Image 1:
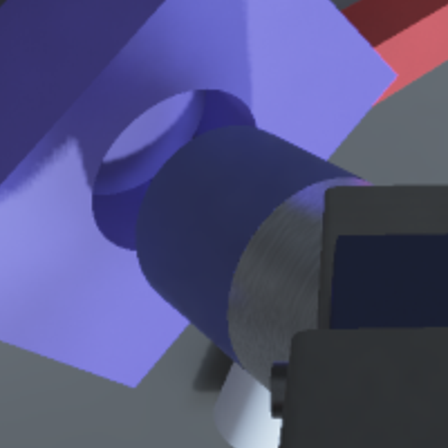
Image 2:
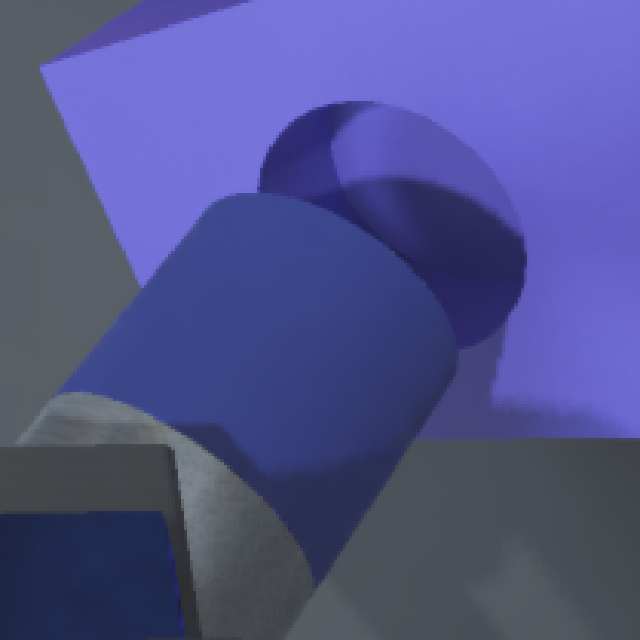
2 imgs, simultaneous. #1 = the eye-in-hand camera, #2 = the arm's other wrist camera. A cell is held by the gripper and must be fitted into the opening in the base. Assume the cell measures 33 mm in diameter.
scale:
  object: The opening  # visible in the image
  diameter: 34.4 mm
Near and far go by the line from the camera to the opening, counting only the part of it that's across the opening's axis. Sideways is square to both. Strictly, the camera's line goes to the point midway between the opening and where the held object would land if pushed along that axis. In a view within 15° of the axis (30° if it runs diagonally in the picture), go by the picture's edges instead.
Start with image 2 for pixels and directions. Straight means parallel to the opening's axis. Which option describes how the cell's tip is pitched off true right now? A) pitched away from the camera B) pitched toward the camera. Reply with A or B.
B
